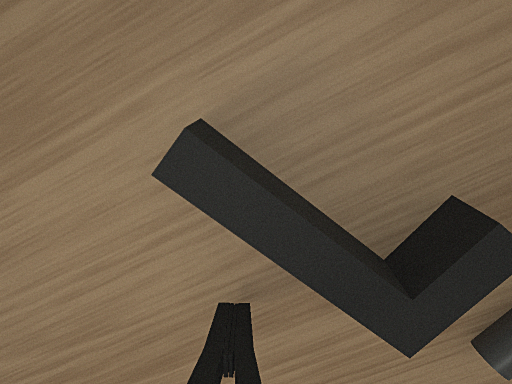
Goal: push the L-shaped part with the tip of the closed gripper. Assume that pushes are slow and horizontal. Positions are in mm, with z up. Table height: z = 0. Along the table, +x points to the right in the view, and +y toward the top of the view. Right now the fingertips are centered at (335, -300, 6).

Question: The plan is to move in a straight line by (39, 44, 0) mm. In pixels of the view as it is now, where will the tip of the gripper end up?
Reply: (341, 209)

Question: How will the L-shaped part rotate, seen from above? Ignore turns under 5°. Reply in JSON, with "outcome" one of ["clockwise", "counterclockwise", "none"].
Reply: {"outcome": "clockwise"}
